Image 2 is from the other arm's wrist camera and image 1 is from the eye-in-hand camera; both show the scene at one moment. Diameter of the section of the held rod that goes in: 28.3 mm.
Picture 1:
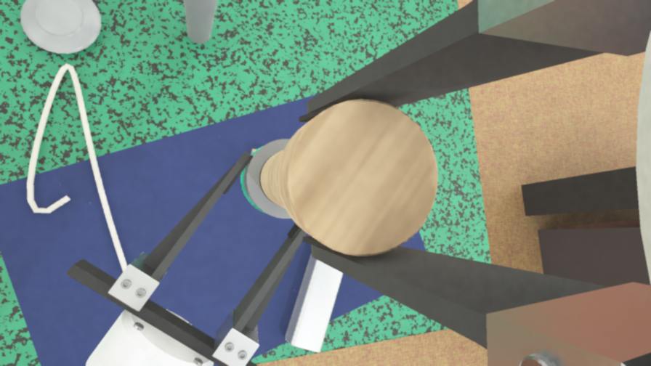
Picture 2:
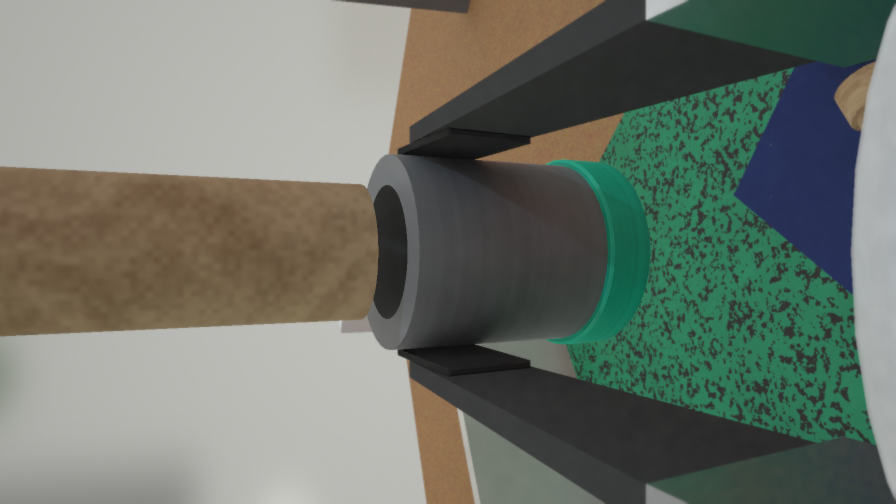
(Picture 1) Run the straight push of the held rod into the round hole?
Yes. It's lined up and straight, so slide it straight in.
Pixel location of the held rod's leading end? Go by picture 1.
(288, 178)
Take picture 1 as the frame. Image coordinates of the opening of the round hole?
(287, 178)
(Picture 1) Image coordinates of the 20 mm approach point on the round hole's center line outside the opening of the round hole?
(292, 178)
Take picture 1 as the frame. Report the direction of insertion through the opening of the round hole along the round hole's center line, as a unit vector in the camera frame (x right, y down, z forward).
[-0.22, 0.00, 0.98]
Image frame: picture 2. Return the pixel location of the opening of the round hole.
(385, 251)
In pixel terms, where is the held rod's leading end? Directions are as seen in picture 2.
(358, 252)
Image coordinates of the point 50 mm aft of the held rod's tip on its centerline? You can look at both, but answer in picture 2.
(80, 251)
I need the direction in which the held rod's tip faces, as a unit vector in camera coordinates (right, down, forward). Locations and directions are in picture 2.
[0.92, 0.00, 0.40]
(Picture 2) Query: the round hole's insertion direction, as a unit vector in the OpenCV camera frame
[0.92, 0.00, 0.40]
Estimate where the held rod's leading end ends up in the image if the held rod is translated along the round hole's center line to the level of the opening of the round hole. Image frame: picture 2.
(385, 252)
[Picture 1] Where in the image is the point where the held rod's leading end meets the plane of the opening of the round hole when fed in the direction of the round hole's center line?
(287, 178)
